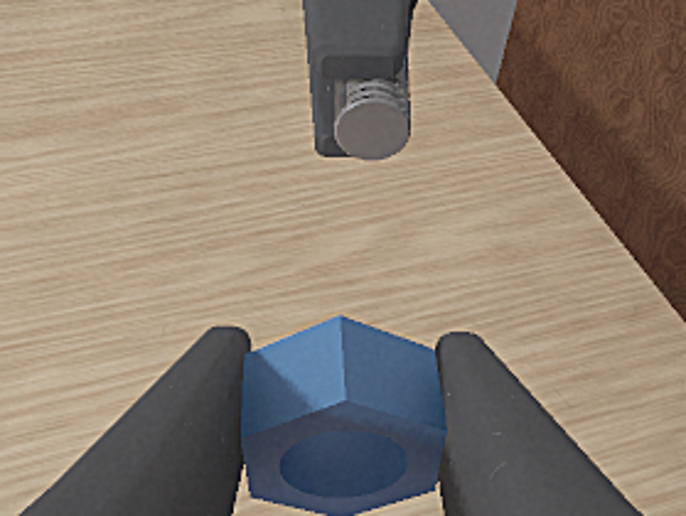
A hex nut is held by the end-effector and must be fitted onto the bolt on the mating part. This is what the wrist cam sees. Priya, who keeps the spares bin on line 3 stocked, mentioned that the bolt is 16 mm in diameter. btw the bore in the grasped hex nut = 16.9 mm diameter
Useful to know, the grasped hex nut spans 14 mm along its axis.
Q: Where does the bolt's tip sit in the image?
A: [372, 132]

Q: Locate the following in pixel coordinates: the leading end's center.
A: [338, 383]

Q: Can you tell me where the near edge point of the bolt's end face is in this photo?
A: [373, 101]

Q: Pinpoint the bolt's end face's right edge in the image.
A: [408, 132]

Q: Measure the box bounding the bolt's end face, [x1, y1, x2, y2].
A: [336, 102, 408, 160]

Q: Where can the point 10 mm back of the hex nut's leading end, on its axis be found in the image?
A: [342, 443]

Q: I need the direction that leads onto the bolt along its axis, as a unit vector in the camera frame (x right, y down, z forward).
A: [0.03, -0.80, 0.60]

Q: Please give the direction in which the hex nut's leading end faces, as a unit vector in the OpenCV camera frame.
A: [-0.04, -0.76, 0.65]

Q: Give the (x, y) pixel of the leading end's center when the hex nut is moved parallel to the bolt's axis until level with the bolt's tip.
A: [346, 104]

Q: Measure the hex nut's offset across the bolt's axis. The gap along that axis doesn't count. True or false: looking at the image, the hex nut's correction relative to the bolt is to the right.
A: True

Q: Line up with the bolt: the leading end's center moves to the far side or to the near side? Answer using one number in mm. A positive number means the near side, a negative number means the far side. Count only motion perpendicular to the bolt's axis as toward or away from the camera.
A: -6.7

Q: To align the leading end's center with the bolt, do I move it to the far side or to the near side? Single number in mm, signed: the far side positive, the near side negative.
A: +6.7

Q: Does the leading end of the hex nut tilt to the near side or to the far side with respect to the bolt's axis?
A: far side

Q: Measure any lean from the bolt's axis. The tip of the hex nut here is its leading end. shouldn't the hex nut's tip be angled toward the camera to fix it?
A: yes

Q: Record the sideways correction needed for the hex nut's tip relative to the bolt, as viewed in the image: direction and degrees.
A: Right, 4°

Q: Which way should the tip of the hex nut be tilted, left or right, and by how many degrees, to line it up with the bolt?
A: Right, 4 degrees

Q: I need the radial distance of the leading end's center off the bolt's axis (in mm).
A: 8.4
